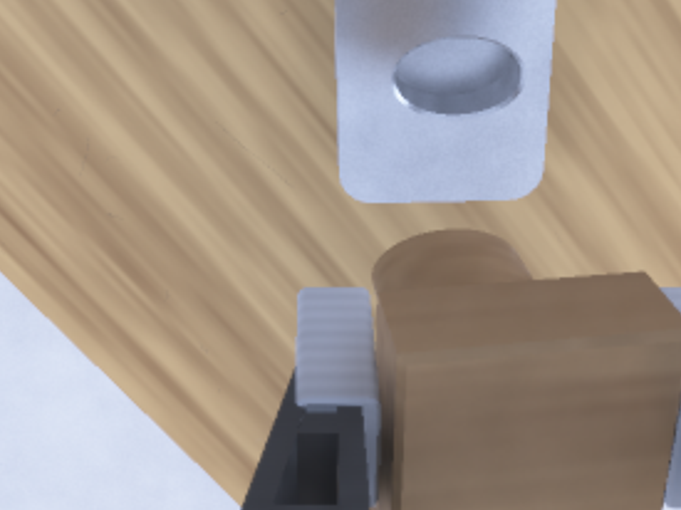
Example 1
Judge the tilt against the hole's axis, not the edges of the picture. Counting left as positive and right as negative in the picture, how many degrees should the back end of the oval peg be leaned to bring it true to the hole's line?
7.1°

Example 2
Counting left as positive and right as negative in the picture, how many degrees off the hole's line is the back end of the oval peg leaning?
-7.1°

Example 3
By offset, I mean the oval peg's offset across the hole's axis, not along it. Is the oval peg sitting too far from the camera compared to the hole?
Yes

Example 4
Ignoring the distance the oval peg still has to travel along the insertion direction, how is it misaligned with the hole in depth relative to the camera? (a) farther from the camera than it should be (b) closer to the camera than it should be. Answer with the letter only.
a

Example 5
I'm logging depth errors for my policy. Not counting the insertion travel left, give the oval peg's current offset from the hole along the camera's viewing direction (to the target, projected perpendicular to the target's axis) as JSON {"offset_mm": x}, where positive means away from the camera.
{"offset_mm": 8.8}

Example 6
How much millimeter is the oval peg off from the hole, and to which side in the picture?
14.6 mm to the left

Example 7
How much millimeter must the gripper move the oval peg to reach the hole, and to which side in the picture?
14.6 mm to the right

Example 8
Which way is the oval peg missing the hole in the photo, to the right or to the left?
It's missing it to the left.
